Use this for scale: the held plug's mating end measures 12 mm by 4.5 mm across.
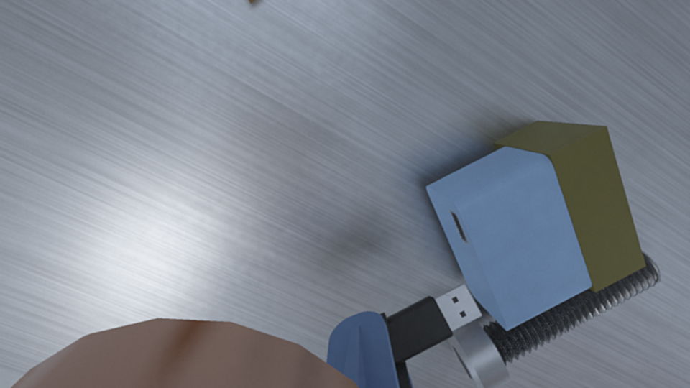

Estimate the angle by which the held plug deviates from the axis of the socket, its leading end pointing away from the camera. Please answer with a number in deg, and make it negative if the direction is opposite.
0

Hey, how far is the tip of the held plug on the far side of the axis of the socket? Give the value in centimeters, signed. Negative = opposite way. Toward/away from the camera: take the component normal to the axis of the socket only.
-0.47

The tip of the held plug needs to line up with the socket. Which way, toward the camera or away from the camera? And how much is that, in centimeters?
0.47 cm away

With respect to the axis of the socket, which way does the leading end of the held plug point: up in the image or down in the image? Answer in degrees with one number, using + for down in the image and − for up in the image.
0

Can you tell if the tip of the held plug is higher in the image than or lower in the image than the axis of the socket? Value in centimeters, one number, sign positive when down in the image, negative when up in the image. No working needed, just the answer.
+2.44

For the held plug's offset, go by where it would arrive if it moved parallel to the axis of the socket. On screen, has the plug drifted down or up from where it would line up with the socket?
Down

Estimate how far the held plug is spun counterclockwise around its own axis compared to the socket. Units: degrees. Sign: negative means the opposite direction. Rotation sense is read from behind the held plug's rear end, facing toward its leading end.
+27

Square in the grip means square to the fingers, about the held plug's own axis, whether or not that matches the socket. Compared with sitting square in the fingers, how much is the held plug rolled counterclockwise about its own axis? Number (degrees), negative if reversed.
+27
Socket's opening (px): (459,227)
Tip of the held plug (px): (472,299)
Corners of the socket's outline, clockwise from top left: (450,211), (456,214), (468,243), (462,238)
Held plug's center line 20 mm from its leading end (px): (421,325)
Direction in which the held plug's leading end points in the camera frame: [0.89, -0.45, 0.03]
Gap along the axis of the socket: 1.01 cm
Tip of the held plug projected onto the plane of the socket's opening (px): (497,285)
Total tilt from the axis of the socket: 0°
